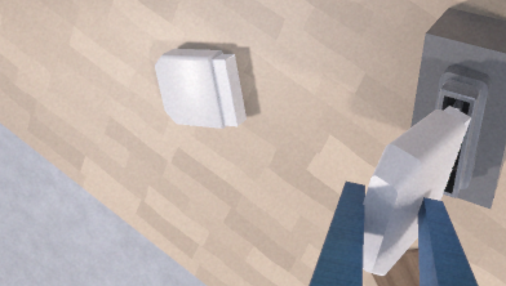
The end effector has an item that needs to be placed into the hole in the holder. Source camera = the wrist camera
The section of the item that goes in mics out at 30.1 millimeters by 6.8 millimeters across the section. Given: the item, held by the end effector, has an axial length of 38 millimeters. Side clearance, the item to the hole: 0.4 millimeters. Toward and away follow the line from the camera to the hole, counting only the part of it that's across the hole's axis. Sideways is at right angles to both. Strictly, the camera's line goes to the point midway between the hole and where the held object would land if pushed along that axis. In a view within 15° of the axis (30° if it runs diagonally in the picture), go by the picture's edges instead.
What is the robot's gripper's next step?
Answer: Swing the item's rear end 12 degrees right and 2 degrees to the far side, pivoting on its leading end. Roll it 7 degrees counterclockwise, as seen from its rear end. Move the item 1.1 mm to the near side. Then guide it straight in.
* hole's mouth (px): (448, 146)
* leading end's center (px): (444, 156)
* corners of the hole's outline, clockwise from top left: (444, 95), (470, 102), (452, 194), (428, 186)
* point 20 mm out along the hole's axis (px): (428, 186)
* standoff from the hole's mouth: 4.0 mm
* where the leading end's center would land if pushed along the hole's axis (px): (447, 149)
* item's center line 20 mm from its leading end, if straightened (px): (423, 199)
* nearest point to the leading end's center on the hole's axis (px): (444, 153)
